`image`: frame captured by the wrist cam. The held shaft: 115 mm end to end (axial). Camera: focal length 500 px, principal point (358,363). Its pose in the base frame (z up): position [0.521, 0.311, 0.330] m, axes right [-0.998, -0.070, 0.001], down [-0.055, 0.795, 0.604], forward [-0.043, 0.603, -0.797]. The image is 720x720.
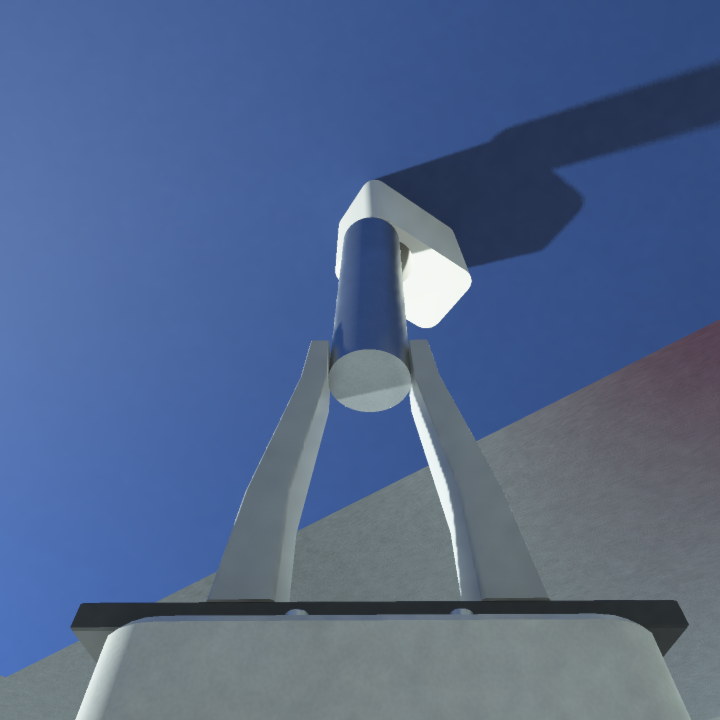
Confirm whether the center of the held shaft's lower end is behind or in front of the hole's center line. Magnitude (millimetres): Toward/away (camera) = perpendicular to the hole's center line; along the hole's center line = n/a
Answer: In front, 16.3 mm
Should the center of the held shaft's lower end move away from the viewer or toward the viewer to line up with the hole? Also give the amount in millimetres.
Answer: Away, 16.3 mm
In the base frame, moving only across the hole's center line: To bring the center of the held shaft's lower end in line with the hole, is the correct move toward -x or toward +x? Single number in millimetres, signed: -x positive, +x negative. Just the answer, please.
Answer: 10.2
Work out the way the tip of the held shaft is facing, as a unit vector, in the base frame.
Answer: [-0.02, -0.04, -1.00]
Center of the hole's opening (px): (386,264)
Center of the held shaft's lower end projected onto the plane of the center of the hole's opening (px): (371,238)
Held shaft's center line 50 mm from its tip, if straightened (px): (373,288)
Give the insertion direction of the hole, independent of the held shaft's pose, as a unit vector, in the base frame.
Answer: [0.00, 0.00, -1.00]
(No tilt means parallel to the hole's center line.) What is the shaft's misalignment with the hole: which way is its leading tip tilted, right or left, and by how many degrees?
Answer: Right, 1.7 degrees
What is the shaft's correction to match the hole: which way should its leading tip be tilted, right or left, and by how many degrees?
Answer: Left, 1.7 degrees
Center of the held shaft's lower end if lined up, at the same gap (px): (387,269)
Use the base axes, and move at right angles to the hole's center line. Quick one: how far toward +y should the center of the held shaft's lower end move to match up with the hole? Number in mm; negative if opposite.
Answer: 14.8
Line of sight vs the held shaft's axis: 25.7°
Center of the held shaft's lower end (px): (371,244)
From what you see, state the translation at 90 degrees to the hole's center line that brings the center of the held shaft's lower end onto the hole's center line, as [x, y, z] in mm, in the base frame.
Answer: [-10.2, 14.8, 0.0]
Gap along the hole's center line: 7.3 mm
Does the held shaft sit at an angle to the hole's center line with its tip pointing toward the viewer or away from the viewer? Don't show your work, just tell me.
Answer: Toward
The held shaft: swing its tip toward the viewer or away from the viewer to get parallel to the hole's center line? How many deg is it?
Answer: Away, 1.8°
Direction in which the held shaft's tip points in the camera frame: [0.03, -0.63, 0.78]
